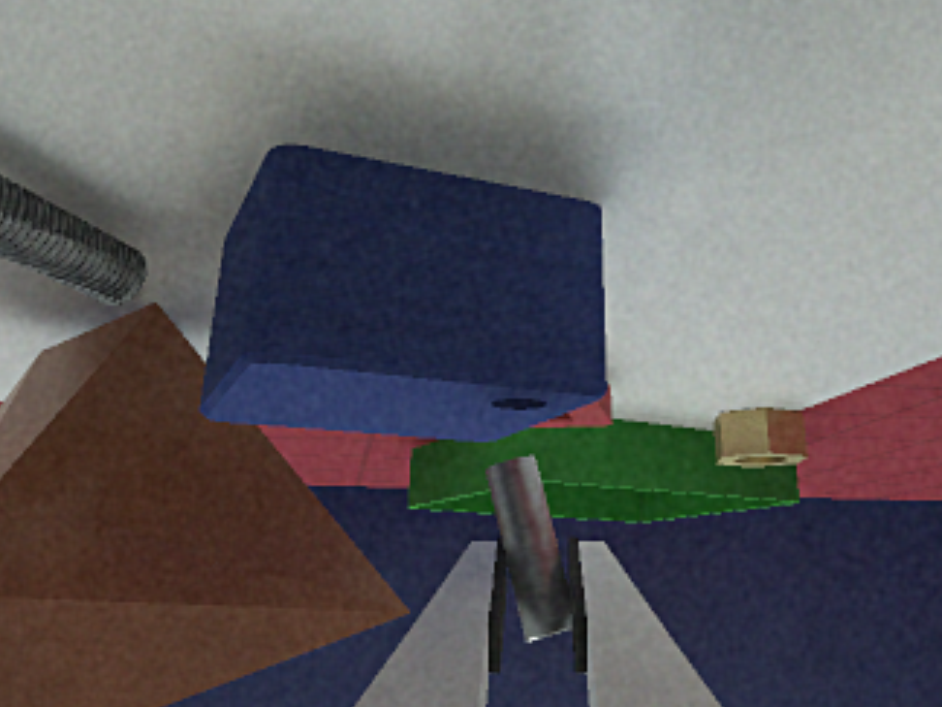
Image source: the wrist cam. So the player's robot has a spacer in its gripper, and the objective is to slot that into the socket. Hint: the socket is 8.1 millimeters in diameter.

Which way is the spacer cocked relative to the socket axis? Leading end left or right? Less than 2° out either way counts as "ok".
left
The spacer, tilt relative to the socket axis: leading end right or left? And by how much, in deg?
15° left
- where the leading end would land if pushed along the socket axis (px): (510, 411)
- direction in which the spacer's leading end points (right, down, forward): [-0.26, -0.87, 0.41]
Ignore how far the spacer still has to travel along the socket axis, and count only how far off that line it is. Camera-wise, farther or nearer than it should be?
Farther
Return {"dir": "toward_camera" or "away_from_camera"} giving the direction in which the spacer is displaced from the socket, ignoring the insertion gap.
{"dir": "away_from_camera"}
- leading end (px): (510, 463)
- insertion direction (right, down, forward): [0.00, -0.91, 0.42]
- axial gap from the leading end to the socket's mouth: 7.7 mm
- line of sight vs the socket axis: 79°
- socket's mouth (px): (518, 404)
